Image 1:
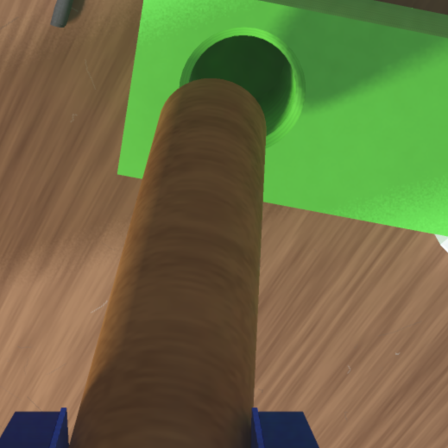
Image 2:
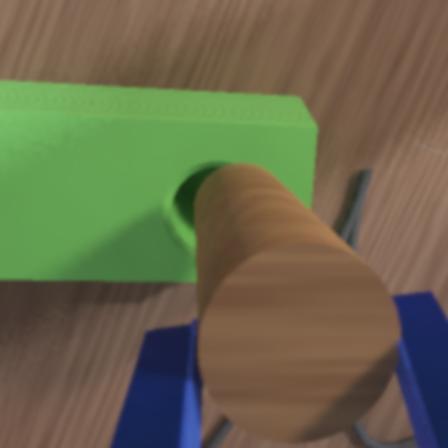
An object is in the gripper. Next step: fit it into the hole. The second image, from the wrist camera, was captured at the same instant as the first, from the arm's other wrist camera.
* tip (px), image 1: (212, 129)
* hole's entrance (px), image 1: (242, 92)
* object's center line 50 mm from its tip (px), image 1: (189, 270)
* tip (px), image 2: (241, 209)
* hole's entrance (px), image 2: (217, 212)
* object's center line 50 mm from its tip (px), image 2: (260, 252)
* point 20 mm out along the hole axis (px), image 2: (217, 241)
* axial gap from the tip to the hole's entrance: 12.9 mm
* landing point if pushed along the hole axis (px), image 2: (239, 192)
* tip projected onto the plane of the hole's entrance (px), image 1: (212, 112)

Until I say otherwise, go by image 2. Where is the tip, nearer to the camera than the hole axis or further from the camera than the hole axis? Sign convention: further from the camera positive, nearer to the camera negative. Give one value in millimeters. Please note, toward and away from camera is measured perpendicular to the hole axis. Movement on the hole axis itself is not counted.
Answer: -5.0

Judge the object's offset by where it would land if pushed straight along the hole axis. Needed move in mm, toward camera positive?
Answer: -5.0 mm

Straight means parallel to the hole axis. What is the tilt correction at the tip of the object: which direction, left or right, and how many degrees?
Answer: Right, 2°

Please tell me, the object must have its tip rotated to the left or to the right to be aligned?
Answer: To the right.

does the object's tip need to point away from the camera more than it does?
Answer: no

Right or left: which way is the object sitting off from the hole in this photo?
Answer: right

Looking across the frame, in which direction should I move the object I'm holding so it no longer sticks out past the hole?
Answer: To the left.

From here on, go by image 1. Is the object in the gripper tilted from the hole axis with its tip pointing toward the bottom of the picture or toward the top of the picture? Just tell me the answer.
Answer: up

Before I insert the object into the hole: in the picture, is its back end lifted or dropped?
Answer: Dropped

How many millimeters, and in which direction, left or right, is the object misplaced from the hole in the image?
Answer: 6.3 mm, left

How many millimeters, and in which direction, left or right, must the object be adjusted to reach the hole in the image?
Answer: 6.3 mm, right
